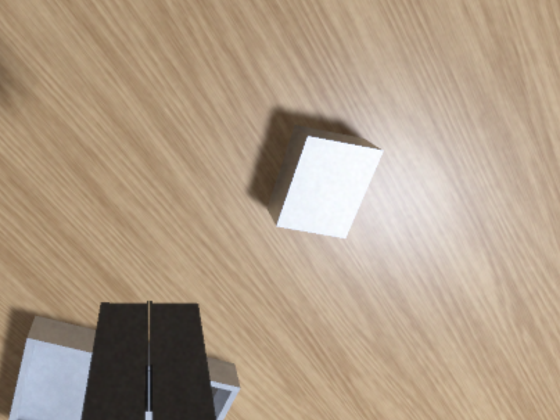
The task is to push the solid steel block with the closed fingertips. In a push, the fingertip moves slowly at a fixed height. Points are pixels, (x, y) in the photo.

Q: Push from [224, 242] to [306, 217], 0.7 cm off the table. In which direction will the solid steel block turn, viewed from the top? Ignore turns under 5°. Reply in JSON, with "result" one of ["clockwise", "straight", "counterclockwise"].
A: {"result": "counterclockwise"}
